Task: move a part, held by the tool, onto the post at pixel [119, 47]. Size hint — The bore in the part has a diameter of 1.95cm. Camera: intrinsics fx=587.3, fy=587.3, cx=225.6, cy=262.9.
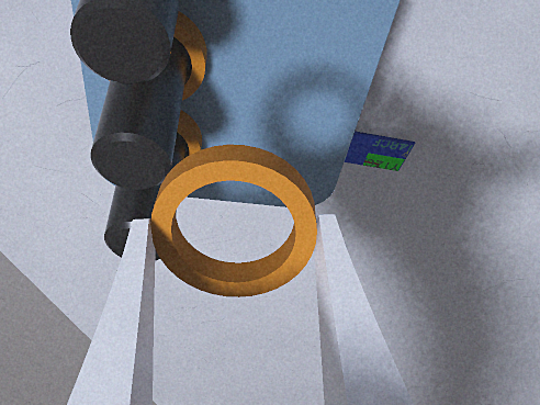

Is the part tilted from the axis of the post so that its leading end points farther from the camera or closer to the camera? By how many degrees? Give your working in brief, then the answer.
If it were straight, the part would be seen about 51° from end-on
It's seen about 34° from end-on
Its rear end leans 51 - 34 = 17° closer to the camera, so its leading end points farther from the camera
Answer: Farther, 17°
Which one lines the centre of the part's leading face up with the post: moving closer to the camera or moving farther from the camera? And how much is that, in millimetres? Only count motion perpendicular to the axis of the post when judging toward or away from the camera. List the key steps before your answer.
Leading end at (234, 215), post at (119, 47)
Gap along the axis ≈ 25.2 mm
Pushed straight on, it lands at (242, 110)
Its miss has a component of 37.2 px farther from the camera
Scale that way ≈ 4.49 px/mm
Offset = 37.2 / 4.49 = 8.3 mm
Answer: Closer, 8.3 mm
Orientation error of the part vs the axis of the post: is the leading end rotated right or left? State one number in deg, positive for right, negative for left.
3
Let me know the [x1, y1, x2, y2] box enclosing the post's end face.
[75, 8, 162, 83]
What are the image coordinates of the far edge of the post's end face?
(117, 82)
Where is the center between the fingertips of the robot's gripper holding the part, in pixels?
(233, 226)
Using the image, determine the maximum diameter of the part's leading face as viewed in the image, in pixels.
159 px
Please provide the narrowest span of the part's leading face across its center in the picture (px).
132 px
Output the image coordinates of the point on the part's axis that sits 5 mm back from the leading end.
(233, 233)
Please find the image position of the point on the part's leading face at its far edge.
(218, 274)
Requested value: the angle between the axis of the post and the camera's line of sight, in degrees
38°
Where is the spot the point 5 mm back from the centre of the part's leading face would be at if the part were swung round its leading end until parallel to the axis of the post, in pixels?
(233, 240)
